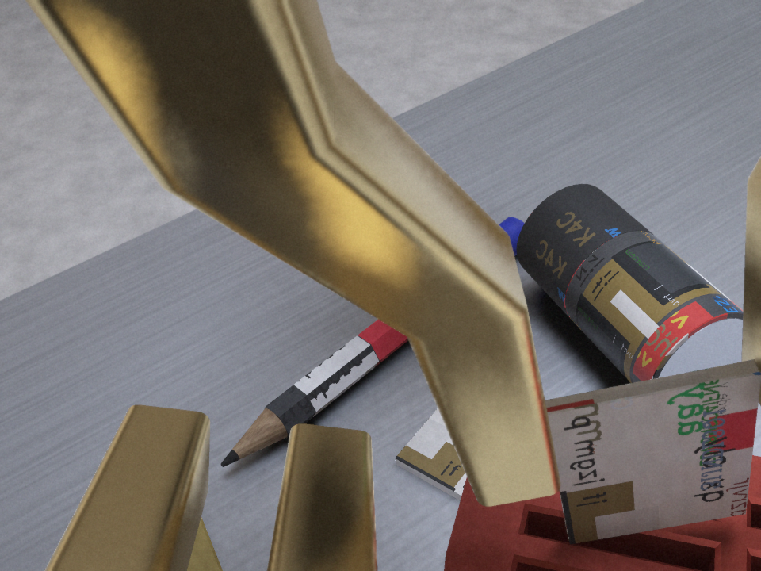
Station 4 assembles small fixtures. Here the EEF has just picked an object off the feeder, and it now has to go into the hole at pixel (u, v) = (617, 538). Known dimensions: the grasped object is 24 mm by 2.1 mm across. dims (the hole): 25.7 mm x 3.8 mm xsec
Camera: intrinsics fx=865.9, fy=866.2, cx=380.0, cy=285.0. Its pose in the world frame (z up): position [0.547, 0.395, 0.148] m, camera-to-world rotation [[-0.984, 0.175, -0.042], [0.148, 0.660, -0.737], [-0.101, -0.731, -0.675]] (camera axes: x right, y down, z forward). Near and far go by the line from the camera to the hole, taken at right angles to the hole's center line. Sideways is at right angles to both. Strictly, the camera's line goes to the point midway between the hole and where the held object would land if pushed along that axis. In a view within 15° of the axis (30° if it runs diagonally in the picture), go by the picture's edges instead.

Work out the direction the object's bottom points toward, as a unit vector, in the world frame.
[-0.15, -0.03, -0.99]

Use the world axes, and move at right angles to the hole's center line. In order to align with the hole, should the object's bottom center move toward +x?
Yes

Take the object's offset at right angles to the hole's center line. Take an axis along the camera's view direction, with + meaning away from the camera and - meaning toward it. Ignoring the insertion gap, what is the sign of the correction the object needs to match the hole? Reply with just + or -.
-

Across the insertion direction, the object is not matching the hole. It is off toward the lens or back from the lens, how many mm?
Back from the lens, 2.6 mm.

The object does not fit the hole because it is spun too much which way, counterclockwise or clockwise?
counterclockwise

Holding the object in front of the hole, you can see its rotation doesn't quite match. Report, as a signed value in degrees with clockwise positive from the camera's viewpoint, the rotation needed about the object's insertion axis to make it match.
+20 degrees

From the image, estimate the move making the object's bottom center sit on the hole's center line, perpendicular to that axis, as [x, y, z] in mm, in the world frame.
[5.1, 0.1, 0.0]

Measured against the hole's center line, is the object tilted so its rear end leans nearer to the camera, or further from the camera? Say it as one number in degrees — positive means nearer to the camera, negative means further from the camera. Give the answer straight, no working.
6

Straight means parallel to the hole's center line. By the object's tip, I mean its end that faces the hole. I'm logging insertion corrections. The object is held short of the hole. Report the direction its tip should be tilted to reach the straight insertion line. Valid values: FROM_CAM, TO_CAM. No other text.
TO_CAM

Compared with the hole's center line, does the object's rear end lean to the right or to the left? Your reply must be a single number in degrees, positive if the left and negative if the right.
6

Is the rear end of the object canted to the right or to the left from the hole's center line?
Left

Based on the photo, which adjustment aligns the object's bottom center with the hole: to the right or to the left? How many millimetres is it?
Left, 4.4 mm

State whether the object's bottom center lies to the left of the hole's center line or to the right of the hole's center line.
Right

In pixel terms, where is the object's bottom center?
(654, 523)

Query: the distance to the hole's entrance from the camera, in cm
13.0 cm

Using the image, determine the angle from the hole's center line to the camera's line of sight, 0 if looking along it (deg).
32°

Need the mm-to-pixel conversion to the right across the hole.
7.5

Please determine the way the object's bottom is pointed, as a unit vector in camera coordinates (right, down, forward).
[0.24, 0.67, 0.70]

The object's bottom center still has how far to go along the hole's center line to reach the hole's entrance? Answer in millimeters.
1.9 mm

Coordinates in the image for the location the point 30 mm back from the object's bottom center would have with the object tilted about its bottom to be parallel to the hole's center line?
(683, 381)

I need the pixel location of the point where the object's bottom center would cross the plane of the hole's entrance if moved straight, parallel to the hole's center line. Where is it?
(653, 530)
